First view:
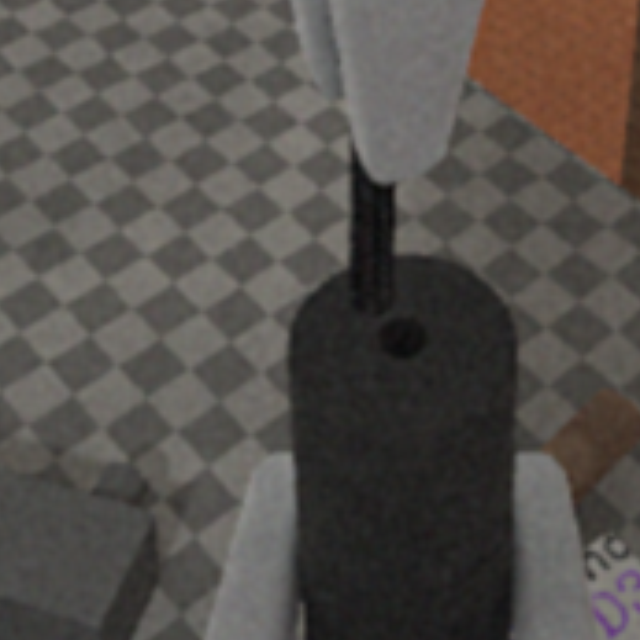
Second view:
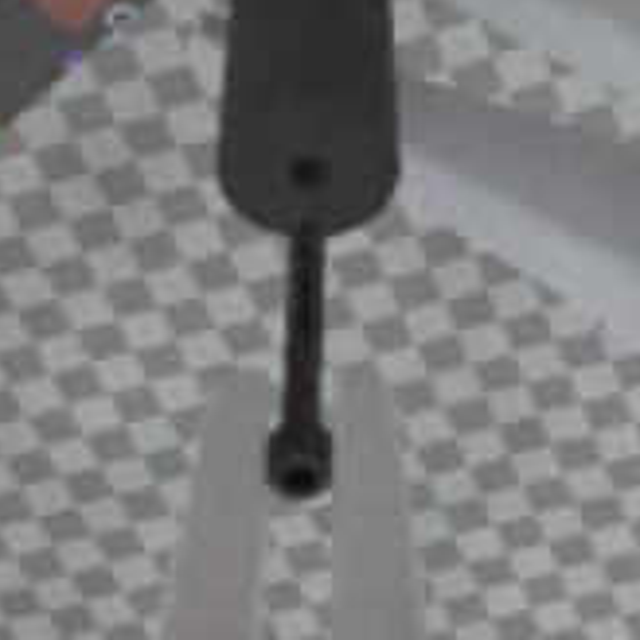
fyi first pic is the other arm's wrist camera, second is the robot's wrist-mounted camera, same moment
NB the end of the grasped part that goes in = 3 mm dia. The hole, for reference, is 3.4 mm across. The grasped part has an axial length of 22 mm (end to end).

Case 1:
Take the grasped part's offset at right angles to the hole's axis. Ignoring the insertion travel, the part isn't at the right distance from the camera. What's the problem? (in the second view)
It's too far from the camera.
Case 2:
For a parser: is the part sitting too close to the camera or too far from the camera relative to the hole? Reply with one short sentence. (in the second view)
It is too far from the camera.
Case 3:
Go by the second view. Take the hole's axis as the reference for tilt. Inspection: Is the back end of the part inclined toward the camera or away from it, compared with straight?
The back end is inclined 2° toward the camera.
